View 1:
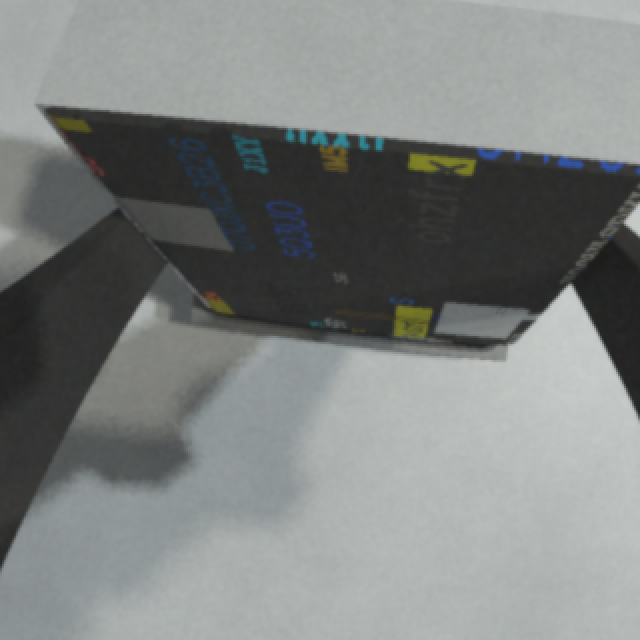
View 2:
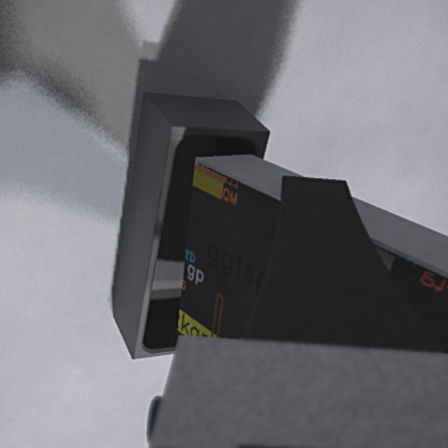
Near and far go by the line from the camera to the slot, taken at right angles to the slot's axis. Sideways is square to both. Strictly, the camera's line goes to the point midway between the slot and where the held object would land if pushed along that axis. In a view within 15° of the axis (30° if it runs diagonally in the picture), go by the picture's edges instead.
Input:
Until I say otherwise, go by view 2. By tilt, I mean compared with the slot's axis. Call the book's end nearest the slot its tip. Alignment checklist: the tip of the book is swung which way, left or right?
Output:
left
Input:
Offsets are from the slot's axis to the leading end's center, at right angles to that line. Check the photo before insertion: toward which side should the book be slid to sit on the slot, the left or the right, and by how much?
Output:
The right, 0.7 mm
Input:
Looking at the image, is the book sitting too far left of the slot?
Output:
Yes
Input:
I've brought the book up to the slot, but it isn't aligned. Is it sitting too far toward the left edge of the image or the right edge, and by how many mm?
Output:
The left edge, 0.7 mm
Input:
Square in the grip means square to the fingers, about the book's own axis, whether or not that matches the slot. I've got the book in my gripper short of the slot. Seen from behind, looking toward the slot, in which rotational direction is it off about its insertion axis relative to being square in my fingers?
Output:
Clockwise
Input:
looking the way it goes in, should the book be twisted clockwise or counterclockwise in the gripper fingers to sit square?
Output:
counterclockwise
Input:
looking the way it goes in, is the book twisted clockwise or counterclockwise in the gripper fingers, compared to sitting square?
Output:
clockwise
